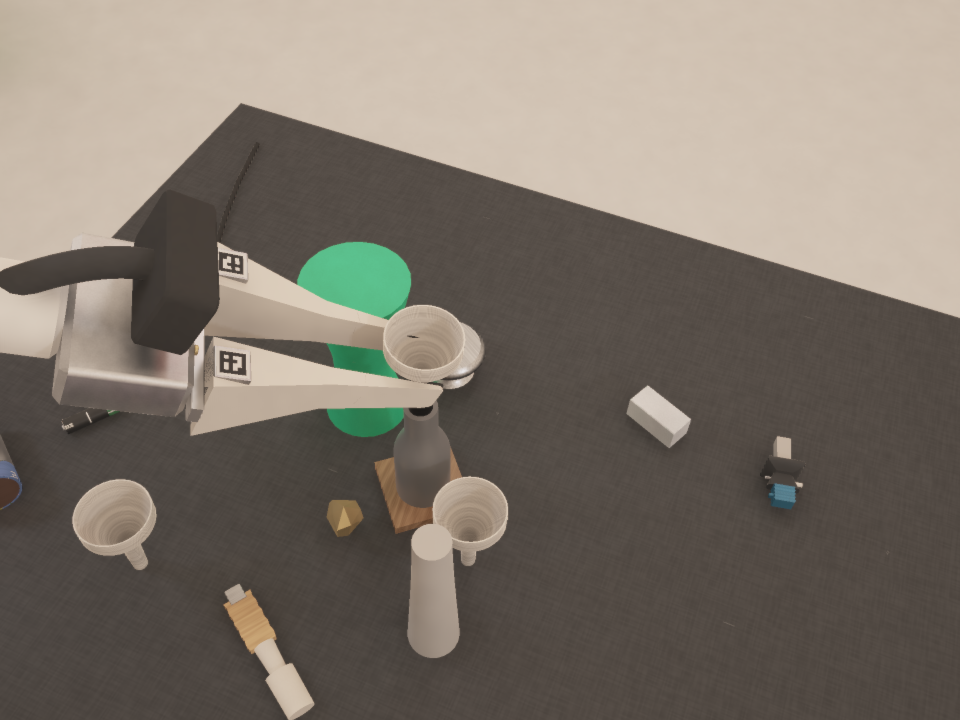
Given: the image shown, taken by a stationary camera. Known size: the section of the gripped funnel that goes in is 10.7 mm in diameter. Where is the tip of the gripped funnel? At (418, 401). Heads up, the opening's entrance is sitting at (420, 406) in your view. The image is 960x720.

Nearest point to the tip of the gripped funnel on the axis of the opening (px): (420, 406)
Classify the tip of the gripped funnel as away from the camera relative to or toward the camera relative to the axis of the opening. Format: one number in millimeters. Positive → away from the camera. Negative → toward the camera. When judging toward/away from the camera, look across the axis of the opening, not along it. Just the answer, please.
3.2
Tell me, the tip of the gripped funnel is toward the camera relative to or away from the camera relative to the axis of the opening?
Away
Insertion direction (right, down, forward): [-0.03, 0.62, 0.78]
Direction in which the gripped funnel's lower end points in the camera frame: [-0.10, 0.57, 0.81]
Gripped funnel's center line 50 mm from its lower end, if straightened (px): (416, 345)
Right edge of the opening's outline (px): (433, 406)
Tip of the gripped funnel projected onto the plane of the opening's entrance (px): (418, 402)
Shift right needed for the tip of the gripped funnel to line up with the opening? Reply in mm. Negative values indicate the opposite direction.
1.0
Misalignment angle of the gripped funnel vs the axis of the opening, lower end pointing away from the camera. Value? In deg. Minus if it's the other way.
4
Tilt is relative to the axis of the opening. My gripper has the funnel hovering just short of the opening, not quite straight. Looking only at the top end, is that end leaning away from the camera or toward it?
Toward the camera.
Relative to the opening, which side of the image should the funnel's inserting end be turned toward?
Right
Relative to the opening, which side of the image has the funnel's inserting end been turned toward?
Left
